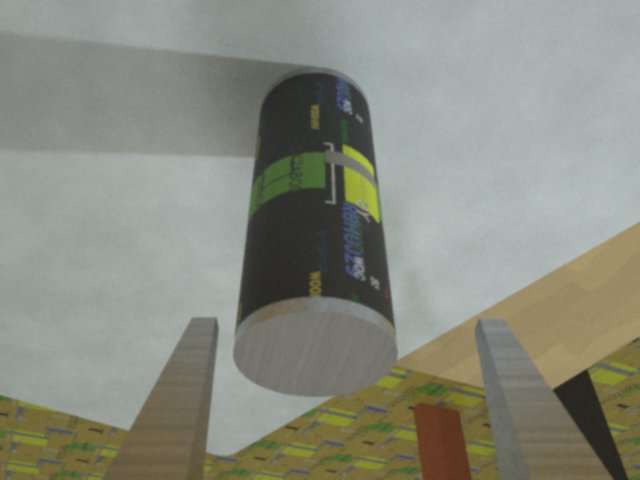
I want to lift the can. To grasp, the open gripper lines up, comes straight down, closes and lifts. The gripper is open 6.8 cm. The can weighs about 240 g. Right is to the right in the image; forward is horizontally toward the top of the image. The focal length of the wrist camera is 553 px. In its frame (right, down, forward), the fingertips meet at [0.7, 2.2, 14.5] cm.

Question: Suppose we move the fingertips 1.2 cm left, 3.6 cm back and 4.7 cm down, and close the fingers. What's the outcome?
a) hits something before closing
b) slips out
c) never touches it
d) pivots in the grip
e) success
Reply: e

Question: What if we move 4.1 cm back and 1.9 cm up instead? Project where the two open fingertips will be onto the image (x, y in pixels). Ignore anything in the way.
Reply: [228, 456] and [460, 456]

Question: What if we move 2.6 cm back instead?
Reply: [229, 371] and [458, 372]

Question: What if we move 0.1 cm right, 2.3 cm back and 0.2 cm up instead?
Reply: [230, 372] and [463, 373]

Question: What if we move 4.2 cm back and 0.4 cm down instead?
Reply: [236, 386] and [447, 386]

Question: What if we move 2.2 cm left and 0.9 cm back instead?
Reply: [142, 340] and [391, 341]

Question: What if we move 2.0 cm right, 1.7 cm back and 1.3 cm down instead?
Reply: [298, 317] and [523, 318]

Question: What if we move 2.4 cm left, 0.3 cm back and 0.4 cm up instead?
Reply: [123, 342] and [384, 343]

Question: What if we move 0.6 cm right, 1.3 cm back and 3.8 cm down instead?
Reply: [254, 246] and [462, 247]
